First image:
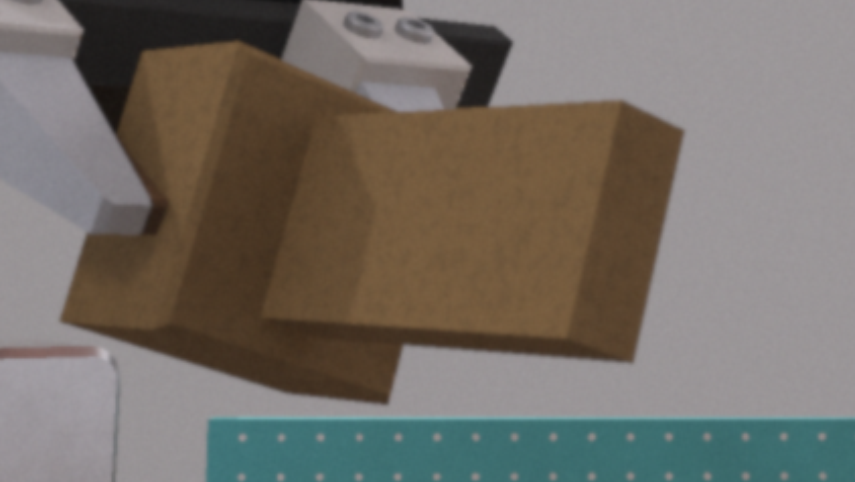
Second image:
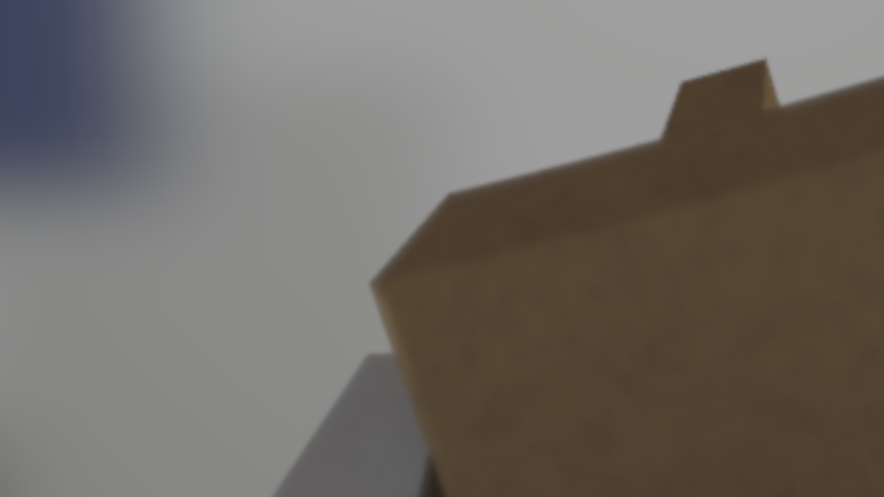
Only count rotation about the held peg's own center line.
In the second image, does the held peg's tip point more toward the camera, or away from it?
Away

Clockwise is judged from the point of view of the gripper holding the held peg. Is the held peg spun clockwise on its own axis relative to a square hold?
No
